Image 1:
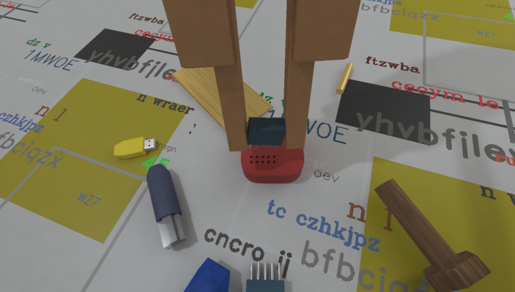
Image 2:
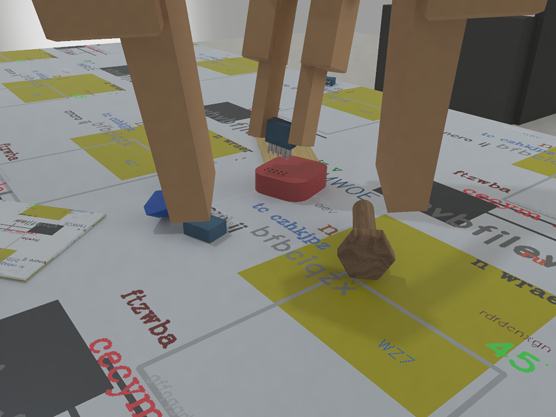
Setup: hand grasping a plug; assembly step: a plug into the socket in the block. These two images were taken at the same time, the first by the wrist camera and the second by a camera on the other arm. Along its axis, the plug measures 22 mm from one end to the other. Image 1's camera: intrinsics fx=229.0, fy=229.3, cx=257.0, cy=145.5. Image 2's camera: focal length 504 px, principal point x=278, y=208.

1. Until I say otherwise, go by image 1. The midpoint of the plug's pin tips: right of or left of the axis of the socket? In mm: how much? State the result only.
Right, 0.4 mm

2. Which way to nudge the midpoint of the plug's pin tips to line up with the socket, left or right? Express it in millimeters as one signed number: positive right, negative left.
-0.4

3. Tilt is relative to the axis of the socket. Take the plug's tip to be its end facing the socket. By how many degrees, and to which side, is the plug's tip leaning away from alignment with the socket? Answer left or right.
8 degrees, left

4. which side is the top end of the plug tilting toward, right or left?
right

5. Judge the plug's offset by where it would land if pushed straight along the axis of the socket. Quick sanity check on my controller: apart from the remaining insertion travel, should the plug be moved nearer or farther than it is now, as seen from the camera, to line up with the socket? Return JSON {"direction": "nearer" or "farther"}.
{"direction": "nearer"}

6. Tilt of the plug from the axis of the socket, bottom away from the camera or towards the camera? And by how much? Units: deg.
Away, 1°

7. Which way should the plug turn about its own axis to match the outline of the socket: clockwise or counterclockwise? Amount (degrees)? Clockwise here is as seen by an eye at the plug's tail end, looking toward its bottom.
Clockwise, 2°

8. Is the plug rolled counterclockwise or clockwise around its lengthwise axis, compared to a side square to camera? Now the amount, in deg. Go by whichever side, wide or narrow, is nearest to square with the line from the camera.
Counterclockwise, 13°
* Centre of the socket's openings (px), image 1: x=262, y=159
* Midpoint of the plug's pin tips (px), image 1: x=262, y=145
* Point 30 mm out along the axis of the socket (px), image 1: x=261, y=132
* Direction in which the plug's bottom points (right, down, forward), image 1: [-0.09, 0.49, 0.87]
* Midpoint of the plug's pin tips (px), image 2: x=278, y=155
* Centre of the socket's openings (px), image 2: x=275, y=171
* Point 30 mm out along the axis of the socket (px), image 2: x=276, y=125
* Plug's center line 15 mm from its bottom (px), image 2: x=281, y=133
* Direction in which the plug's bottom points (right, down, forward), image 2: [-0.12, 0.85, 0.51]
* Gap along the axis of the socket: 9.9 mm
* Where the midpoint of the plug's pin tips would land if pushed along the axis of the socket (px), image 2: x=278, y=169
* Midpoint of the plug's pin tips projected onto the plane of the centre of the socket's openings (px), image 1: x=263, y=153

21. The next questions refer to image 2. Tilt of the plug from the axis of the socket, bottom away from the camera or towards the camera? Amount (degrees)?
Away, 5°
